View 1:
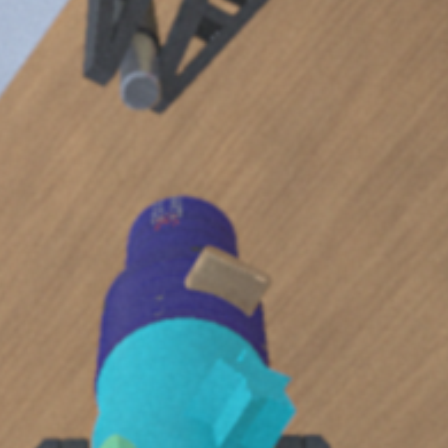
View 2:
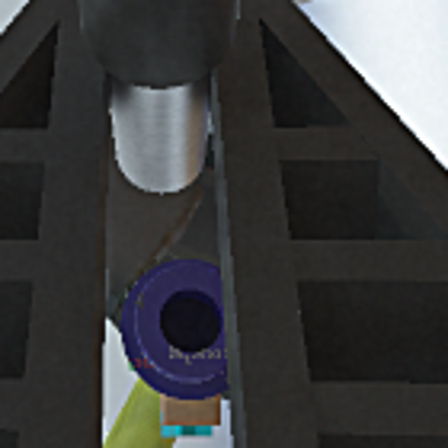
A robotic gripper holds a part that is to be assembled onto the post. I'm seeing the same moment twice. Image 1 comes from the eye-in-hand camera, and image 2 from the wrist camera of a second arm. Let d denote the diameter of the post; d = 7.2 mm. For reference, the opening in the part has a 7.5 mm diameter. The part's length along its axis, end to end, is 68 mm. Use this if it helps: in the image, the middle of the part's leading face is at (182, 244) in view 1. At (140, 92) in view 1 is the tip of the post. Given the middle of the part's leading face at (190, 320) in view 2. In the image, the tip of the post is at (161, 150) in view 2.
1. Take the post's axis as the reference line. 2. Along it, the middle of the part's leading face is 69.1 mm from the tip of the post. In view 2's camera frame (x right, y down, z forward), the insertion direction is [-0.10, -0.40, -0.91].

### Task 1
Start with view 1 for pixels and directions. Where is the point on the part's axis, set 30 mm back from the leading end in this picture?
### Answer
(183, 387)
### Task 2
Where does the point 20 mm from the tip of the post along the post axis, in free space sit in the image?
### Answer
(143, 126)
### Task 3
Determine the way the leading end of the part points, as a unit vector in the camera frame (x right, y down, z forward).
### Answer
[-0.03, -0.30, 0.95]
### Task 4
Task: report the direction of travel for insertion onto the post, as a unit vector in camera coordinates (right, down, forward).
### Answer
[-0.08, -0.20, 0.98]
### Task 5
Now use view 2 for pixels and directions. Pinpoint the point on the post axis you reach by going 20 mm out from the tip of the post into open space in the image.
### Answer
(162, 209)
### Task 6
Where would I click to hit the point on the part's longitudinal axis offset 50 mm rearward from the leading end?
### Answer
(186, 340)
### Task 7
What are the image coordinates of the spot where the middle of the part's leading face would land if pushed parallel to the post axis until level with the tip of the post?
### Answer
(200, 170)
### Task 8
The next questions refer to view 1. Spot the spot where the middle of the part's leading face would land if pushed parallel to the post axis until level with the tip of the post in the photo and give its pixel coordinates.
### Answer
(161, 92)
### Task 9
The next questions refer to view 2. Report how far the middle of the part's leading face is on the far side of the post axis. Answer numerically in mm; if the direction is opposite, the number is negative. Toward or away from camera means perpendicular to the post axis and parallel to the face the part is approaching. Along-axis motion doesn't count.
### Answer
-1.5
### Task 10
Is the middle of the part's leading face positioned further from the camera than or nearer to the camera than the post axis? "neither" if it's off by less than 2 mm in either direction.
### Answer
neither
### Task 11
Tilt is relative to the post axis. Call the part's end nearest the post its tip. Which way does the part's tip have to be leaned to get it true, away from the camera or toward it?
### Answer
Away
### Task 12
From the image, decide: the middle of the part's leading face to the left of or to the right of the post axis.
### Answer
Right
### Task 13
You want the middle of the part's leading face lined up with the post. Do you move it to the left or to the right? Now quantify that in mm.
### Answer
Left, 3.2 mm
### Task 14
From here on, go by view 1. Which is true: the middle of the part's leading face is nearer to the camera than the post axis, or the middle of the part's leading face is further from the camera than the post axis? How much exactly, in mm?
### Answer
Further, 0.4 mm
